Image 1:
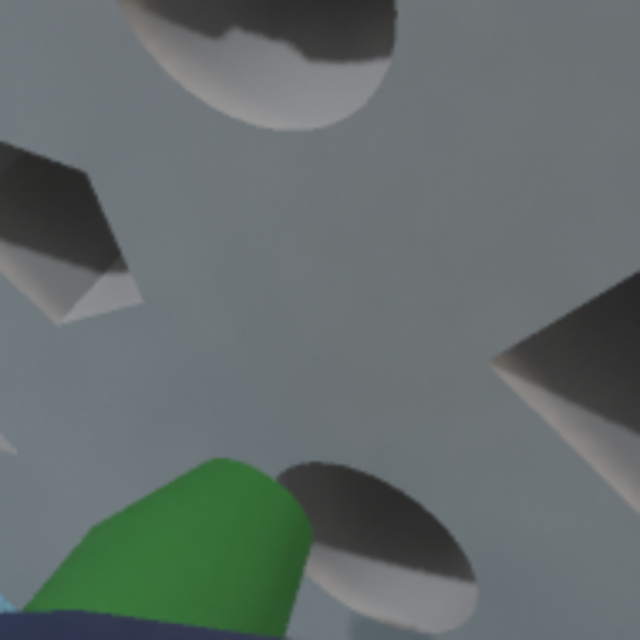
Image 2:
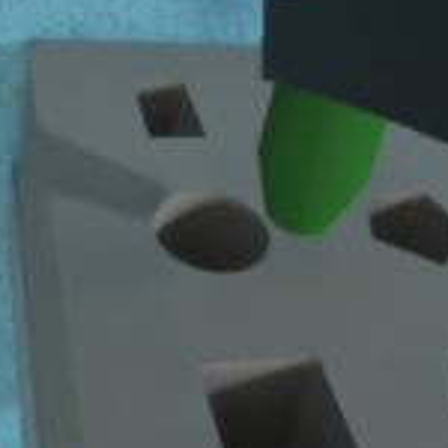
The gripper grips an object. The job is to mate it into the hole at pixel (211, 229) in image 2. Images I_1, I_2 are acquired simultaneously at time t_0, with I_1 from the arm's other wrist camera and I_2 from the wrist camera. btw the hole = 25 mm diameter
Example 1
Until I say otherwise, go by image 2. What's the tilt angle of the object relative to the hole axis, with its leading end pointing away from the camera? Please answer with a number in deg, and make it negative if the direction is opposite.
0
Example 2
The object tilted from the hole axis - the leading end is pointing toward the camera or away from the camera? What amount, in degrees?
0°
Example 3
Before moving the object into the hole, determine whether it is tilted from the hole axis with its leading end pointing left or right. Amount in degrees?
0°
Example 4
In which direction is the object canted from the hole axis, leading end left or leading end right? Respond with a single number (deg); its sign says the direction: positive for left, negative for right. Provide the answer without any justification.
0
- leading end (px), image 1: (253, 509)
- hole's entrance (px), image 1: (369, 550)
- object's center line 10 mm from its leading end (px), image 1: (196, 581)
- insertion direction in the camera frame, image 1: [0.59, -0.71, 0.39]
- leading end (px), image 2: (297, 213)
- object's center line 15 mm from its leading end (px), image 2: (315, 153)
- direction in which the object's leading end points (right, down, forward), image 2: [-0.16, 0.85, 0.50]
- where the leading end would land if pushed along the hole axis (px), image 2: (285, 253)
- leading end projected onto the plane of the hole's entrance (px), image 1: (311, 435)
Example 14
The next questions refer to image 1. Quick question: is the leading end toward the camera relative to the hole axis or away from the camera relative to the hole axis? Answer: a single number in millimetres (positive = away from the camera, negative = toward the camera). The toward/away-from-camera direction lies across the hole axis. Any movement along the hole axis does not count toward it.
-10.9
